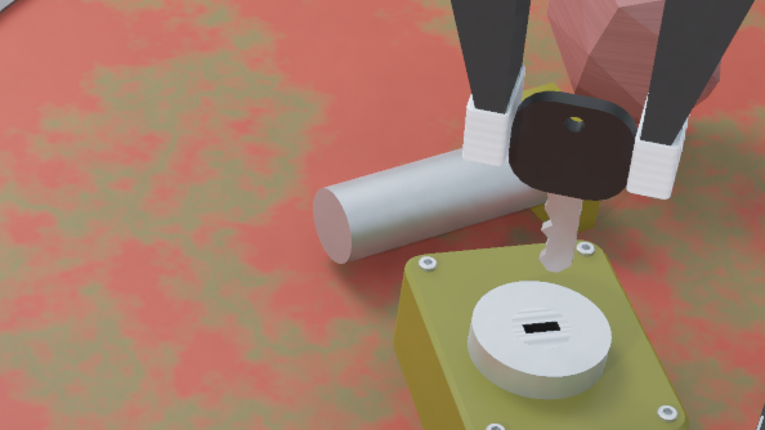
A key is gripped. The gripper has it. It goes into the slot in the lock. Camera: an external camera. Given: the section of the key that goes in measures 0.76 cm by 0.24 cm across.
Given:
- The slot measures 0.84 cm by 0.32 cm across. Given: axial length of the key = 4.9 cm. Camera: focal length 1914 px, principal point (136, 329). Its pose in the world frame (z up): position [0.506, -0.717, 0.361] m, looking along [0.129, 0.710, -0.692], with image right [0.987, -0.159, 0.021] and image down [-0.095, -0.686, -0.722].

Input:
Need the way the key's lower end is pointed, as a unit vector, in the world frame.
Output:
[0.09, 0.06, -0.99]
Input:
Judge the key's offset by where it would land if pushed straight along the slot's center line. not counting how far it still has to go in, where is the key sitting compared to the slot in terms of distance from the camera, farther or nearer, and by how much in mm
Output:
farther, 0.7 mm
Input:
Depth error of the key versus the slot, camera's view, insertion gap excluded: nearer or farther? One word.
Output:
farther
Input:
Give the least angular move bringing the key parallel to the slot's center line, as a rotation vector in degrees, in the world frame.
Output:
[-4, 5, 0]
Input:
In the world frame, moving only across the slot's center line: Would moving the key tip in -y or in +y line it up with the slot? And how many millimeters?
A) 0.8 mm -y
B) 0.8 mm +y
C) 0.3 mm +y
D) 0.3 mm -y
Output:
A
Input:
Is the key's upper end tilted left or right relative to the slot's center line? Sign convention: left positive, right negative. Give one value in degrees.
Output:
2.9
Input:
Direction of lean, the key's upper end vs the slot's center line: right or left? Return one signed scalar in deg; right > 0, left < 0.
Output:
-2.9
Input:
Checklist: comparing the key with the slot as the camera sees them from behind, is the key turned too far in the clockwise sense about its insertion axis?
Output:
Yes
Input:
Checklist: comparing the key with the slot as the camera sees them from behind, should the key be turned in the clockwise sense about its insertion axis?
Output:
No
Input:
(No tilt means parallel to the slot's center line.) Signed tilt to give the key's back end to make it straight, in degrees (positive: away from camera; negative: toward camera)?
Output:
+5.4°
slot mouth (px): (541, 327)
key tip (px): (553, 267)
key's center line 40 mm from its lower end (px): (574, 134)
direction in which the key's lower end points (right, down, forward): [0.06, 0.67, 0.74]
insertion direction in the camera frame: [-0.02, 0.72, 0.69]
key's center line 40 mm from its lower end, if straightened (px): (586, 124)
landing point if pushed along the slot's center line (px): (540, 325)
